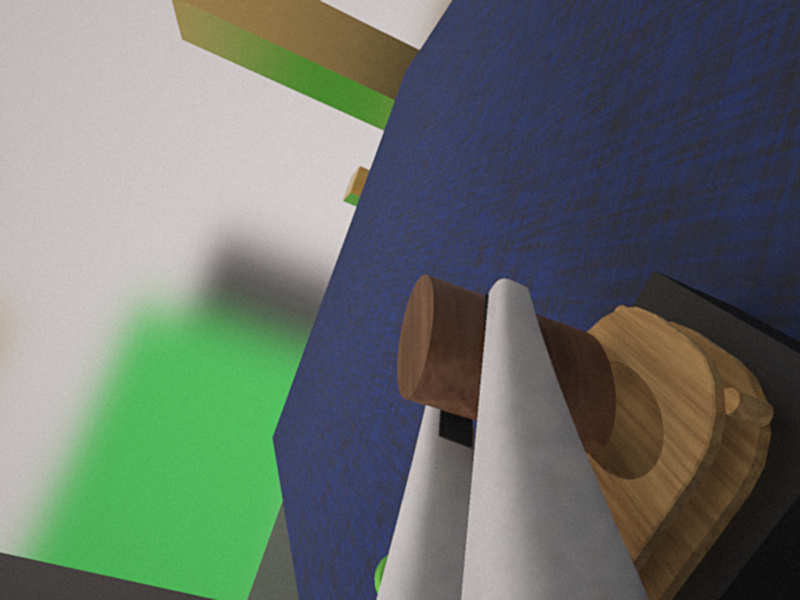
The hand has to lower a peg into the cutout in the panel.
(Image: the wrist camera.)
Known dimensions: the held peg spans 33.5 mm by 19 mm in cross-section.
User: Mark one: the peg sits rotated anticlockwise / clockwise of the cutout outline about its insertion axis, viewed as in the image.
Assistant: clockwise
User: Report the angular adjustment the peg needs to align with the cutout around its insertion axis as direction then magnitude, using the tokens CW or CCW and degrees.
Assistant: CCW 21
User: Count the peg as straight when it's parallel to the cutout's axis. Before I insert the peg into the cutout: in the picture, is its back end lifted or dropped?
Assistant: Dropped
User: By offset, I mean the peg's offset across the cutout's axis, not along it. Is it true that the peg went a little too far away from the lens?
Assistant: Yes
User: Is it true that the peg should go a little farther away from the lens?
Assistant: No
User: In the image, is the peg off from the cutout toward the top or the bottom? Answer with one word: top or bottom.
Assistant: top
